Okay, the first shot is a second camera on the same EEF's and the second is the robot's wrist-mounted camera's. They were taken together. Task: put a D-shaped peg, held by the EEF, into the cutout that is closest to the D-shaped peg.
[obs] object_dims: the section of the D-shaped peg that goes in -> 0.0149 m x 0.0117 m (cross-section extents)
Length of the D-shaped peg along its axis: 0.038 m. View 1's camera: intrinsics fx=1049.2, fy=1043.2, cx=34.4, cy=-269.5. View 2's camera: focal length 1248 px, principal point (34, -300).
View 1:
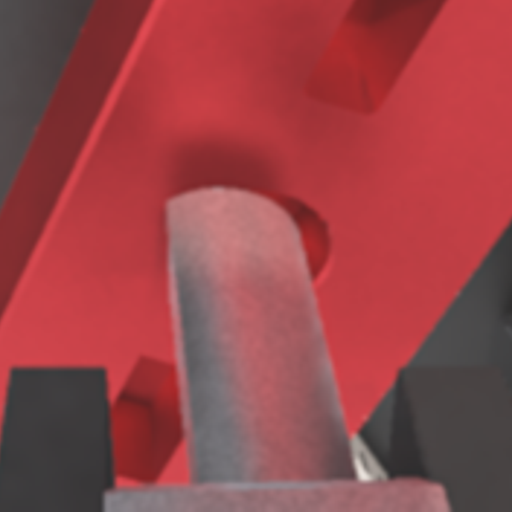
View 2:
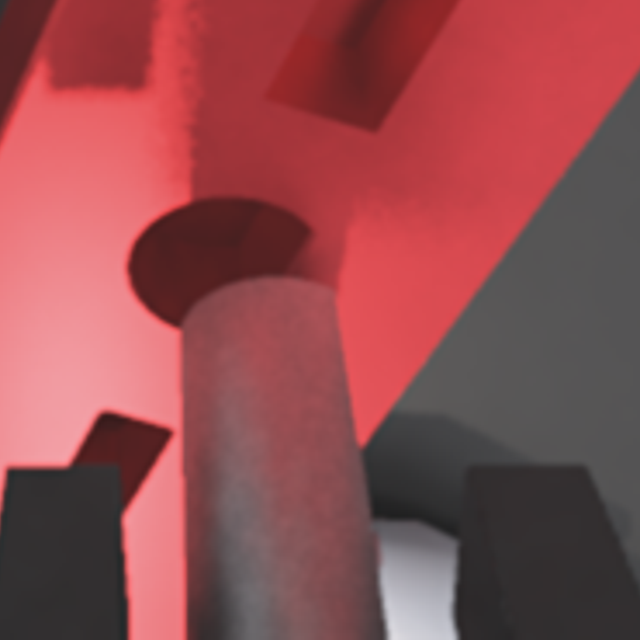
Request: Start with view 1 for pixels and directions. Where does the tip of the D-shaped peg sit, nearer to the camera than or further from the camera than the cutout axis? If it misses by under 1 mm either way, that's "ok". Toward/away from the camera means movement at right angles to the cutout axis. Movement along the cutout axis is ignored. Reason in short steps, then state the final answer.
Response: View 1: tip at (215, 245), cutout at (249, 252)
View 2: tip at (276, 341), cutout at (227, 271)
Let g be the gap along the axis, d the offset away from view 1's camera, and s the offset to the right in view 1
s ≈ -3.0 mm
In view 1 it looks -0.8 mm out along the axis: 0.76 g + 0.65 d + 0.01 s = -0.8
In view 2 it looks 5.0 mm out along the axis: 0.77 g - 0.64 d + 0.04 s = 5.0
Solving: g = 2.9 mm, d = -4.5 mm
=> Nearer

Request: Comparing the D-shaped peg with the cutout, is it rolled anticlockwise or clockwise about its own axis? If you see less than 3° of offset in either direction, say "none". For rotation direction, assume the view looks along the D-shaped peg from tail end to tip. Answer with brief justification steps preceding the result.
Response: Across its tip, its midline runs from (155, 248) to (276, 243)
Matched to the cutout, that would run from (159, 230) to (270, 260)
So it's rolled about 23° anticlockwise
=> Anticlockwise
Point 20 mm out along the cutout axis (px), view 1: (287, 473)
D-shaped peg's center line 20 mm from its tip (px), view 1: (252, 478)
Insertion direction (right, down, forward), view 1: [0.05, -0.39, 0.92]
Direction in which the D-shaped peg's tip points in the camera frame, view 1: [0.02, -0.40, 0.92]
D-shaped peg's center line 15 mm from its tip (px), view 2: (296, 546)
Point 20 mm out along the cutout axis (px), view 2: (251, 541)
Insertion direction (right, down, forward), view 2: [0.06, -0.44, 0.90]
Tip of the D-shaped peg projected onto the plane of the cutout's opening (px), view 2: (272, 308)
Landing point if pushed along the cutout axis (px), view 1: (212, 219)
